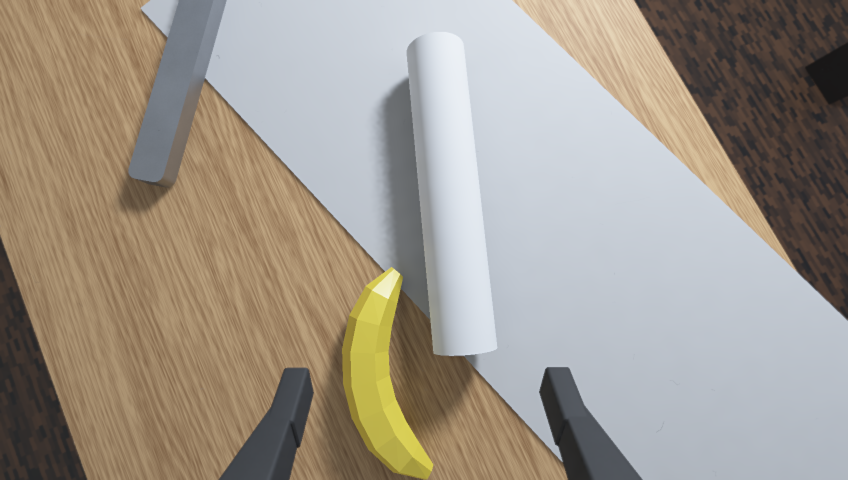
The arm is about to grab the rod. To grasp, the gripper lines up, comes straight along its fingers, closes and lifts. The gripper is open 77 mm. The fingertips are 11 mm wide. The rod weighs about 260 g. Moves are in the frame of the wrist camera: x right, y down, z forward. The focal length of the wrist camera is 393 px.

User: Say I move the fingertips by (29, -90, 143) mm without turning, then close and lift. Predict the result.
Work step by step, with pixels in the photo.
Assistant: Open fingertips: (412, 177) and (522, 178)
Their height above the table: 20 mm
Way in: clear.
The fingers overlap it by 33 mm from their tips.
Width at the pads: 42 mm
Once gripped, the pads press on it about 5° from head-on.
Weight: about 260 g
Center of mass: (449, 192)
The pads can hold that.
Answer: It's held firmly, and lifts cleanly.

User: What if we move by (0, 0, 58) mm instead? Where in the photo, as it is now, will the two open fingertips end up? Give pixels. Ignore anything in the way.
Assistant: (346, 337) and (505, 336)

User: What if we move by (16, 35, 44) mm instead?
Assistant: (375, 424) and (547, 423)

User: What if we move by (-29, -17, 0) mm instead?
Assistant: (226, 328) and (456, 327)

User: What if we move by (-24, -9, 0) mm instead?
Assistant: (240, 354) and (472, 354)
